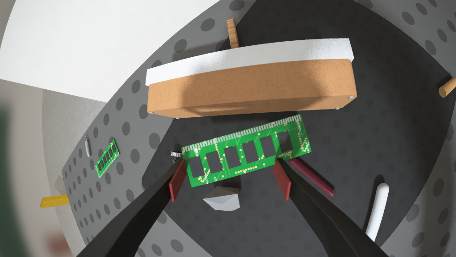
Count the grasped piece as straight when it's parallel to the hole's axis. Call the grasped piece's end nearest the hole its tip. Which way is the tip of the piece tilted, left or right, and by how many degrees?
Left, 15 degrees
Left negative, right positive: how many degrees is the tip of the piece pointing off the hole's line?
-15°
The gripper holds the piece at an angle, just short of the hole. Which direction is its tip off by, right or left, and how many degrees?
Left, 15 degrees
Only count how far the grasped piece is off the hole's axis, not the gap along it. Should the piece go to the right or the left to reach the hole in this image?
The left
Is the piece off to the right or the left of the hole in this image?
The right
